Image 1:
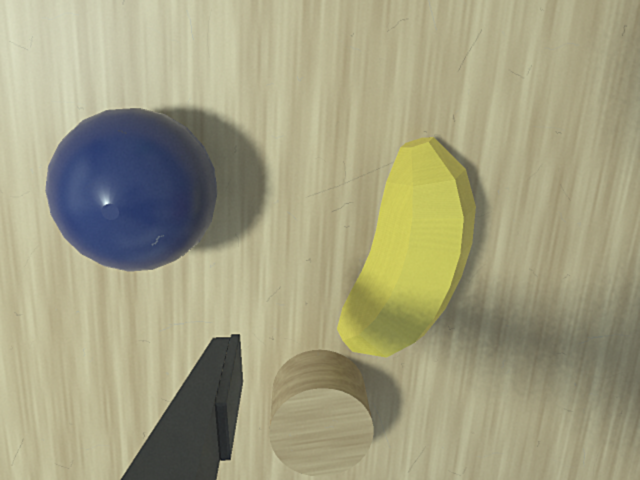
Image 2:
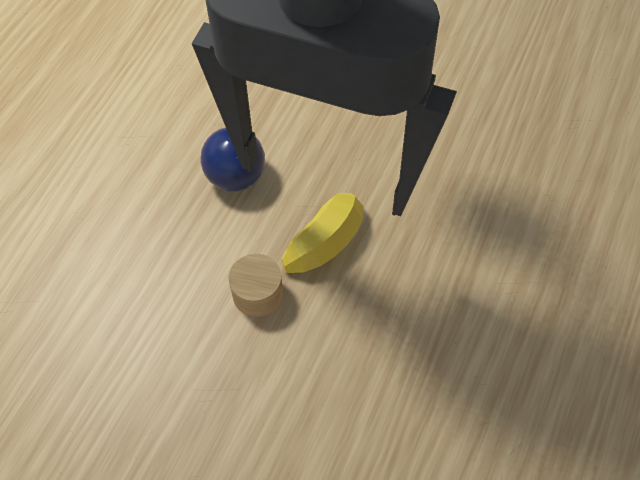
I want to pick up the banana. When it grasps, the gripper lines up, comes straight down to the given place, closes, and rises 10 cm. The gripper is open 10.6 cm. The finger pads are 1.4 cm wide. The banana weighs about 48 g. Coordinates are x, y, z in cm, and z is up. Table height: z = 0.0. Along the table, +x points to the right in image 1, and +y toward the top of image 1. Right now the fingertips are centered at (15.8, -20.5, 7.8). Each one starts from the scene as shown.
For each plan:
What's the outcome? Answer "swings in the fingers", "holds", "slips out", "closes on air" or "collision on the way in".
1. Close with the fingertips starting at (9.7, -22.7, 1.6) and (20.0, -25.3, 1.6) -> slips out
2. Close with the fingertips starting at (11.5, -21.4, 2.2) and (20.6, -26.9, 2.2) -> slips out
